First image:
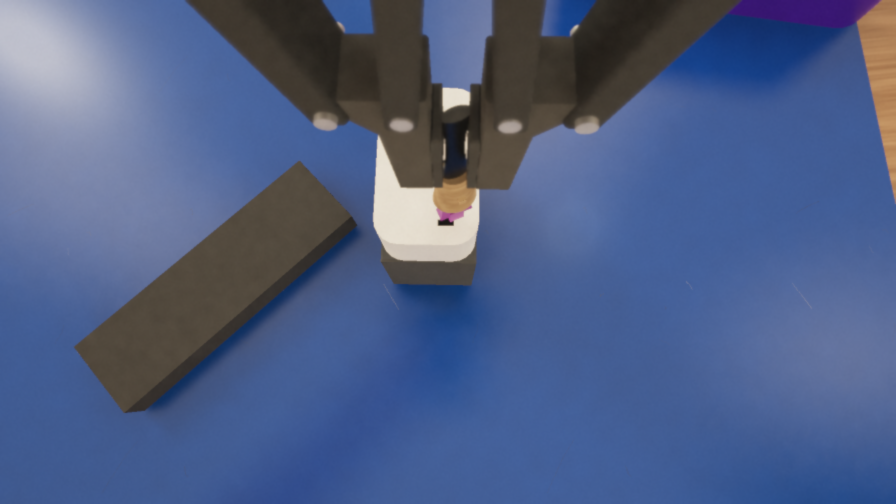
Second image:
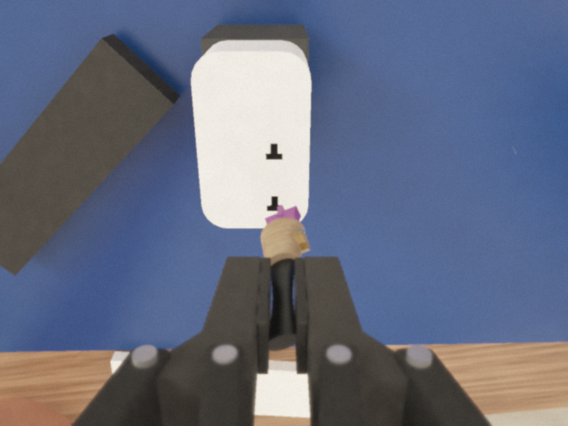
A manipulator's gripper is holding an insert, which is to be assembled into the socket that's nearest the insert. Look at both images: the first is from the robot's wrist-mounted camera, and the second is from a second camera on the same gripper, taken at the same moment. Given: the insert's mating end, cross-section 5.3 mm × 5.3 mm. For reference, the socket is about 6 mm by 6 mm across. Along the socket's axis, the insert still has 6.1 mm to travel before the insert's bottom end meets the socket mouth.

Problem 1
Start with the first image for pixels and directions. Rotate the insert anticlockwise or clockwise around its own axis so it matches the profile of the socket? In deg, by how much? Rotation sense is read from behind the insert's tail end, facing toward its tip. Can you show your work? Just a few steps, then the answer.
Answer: Across its tip, its midline runs from (447, 215) to (460, 210)
Matched to the socket, that would run from (446, 213) to (461, 213)
So it's rolled about 24° anticlockwise
Answer: 24 degrees clockwise

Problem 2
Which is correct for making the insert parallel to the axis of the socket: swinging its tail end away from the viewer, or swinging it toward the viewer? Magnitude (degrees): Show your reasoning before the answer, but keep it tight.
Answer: Tip at (454, 213)
50 mm back along its center line: (455, 150)
If it were straight, that would be at (455, 155)
The difference has a component of 4.4 px away from the viewer
At about 3.5 px/mm, that's 4.4 / 3.5 = 1.3 mm
Its tail end leans asin(1.3 / 50) = 1° that way, so its tip points toward the viewer
Answer: 1 degree toward
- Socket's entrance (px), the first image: (445, 218)
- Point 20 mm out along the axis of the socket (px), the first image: (445, 200)
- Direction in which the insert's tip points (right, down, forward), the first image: [0.01, 0.26, 0.97]
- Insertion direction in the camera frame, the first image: [0.00, 0.23, 0.97]
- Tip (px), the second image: (282, 211)
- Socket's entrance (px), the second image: (274, 203)
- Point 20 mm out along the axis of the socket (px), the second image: (273, 230)
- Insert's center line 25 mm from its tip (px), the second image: (282, 245)
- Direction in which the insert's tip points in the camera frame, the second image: [0.00, -0.43, 0.90]
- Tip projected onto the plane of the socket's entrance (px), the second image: (282, 203)
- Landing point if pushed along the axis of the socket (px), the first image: (454, 218)
